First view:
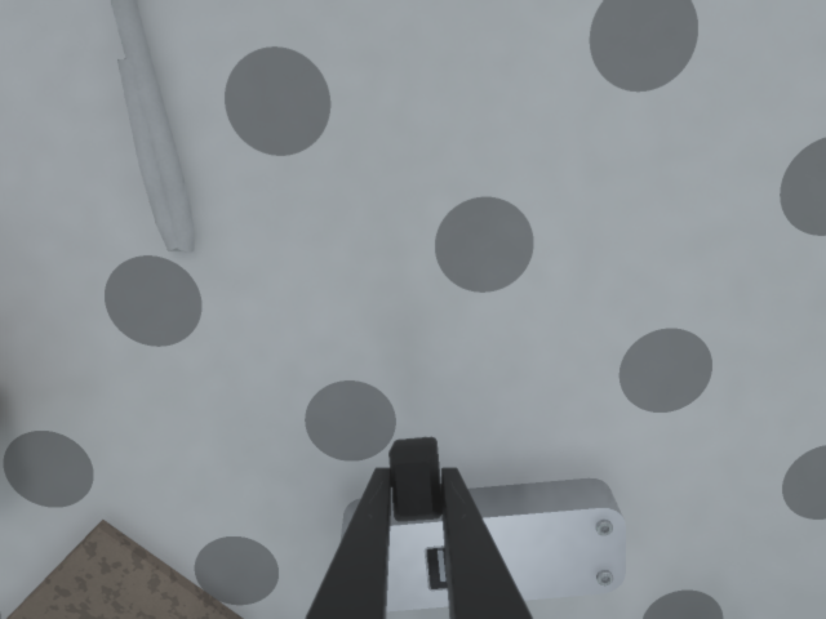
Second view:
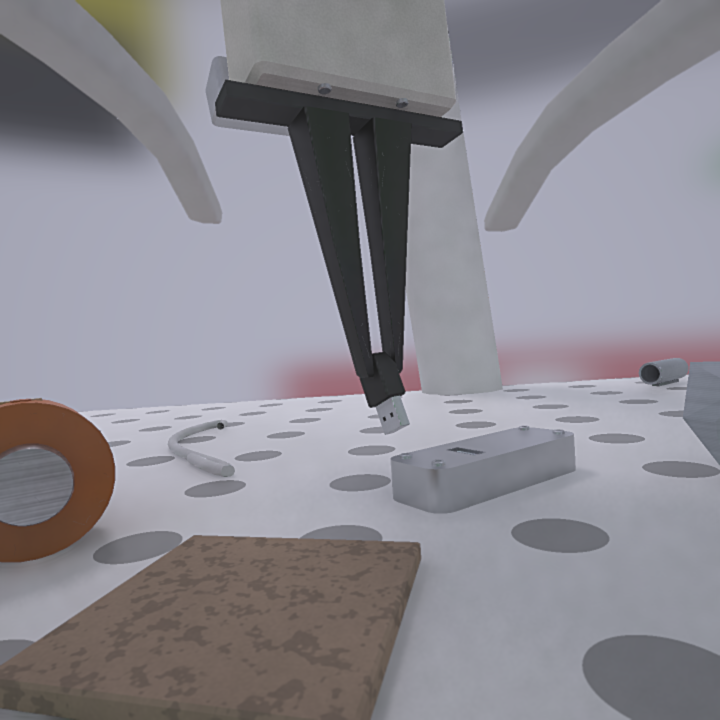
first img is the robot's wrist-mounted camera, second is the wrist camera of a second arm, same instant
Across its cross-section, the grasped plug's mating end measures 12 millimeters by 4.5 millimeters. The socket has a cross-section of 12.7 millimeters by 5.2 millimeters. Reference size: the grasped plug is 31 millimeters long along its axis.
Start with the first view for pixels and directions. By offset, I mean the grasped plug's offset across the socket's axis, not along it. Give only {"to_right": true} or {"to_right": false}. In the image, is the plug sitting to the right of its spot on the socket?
{"to_right": false}

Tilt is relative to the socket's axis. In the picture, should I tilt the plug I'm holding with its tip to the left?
Yes

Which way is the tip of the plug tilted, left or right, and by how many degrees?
Right, 2 degrees

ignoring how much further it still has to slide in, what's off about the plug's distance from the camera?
it's too close

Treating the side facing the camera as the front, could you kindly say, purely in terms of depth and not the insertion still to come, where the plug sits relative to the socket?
In front of it

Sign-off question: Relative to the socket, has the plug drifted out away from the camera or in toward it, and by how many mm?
In toward the camera, 34 mm

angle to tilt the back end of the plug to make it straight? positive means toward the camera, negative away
-22°

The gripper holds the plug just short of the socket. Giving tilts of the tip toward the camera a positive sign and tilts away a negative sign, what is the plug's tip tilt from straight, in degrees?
-22°

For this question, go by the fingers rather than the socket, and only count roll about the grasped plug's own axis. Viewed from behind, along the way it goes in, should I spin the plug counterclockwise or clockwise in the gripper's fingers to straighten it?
clockwise

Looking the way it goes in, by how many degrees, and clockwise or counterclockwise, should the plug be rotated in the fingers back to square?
It should be rotated 5° clockwise back to square.
